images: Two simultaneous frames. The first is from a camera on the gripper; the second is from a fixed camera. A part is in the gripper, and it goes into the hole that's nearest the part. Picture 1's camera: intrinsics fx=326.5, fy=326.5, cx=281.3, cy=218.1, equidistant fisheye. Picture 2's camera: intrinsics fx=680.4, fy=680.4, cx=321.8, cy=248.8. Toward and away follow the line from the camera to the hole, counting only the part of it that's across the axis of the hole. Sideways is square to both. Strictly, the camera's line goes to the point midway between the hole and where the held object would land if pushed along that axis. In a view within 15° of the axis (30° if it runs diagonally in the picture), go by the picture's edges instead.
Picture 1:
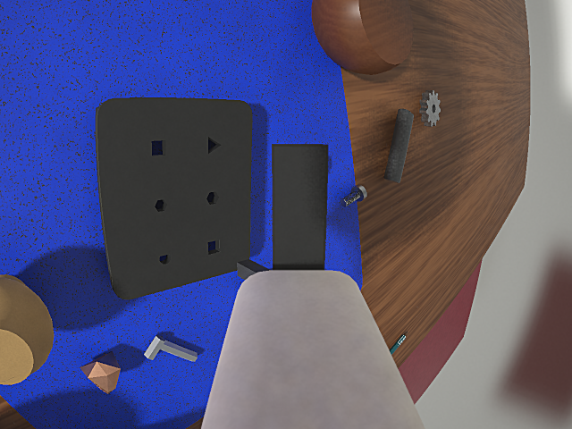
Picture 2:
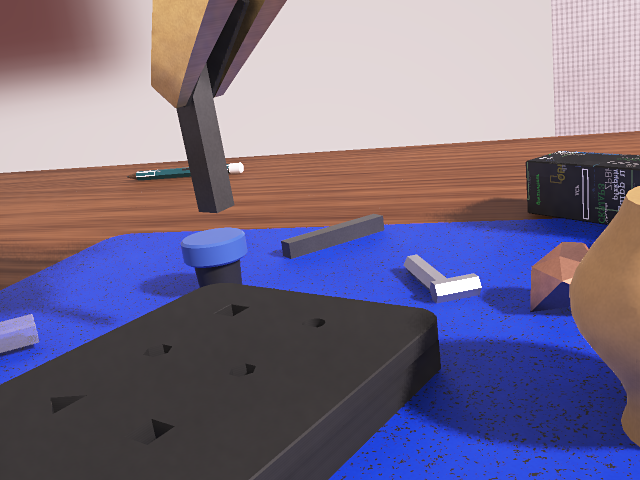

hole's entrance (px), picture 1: (214, 247)
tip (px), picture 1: (243, 267)
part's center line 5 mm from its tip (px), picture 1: (248, 270)
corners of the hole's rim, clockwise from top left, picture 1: (208, 242), (219, 240), (219, 252), (208, 254)
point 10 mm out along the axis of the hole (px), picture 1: (222, 252)
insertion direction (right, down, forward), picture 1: [-0.65, -0.24, 0.72]
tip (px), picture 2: (216, 208)
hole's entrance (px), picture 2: (231, 310)
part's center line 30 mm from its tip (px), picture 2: (196, 110)
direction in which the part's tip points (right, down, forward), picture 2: [0.15, 0.93, 0.33]
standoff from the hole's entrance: 33.4 mm
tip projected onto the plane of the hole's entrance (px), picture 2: (234, 309)
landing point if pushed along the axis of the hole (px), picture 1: (213, 248)

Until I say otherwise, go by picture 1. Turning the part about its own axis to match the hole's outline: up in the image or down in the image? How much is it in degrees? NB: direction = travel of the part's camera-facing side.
0.0°

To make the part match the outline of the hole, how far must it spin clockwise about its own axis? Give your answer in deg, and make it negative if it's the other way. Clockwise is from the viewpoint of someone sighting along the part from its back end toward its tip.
0.0

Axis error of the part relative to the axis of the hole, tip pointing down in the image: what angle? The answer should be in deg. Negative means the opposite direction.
1.9

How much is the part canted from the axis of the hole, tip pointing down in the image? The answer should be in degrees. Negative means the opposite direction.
1.9

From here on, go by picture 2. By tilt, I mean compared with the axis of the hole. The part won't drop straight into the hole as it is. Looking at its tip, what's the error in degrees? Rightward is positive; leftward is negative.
+1.7°

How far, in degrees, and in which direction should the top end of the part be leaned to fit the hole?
1.7° to the right
